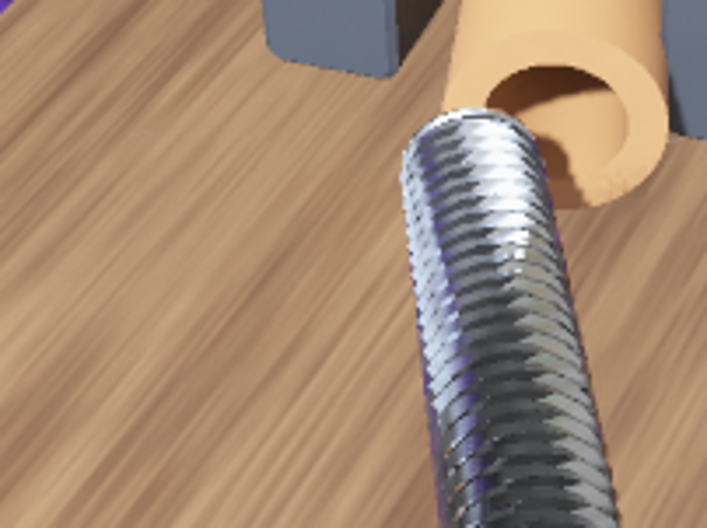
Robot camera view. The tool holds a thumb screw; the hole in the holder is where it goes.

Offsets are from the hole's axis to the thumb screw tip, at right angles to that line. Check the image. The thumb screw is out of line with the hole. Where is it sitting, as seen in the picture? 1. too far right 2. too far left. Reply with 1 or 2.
2

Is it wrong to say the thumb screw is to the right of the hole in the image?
Yes

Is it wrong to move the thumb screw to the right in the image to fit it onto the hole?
No

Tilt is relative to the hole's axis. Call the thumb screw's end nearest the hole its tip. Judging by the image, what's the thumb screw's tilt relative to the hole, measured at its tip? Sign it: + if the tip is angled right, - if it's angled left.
-11.1°

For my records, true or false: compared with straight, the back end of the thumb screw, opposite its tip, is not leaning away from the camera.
True

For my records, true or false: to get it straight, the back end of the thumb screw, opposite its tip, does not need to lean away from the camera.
False

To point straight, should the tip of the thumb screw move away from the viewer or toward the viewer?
toward
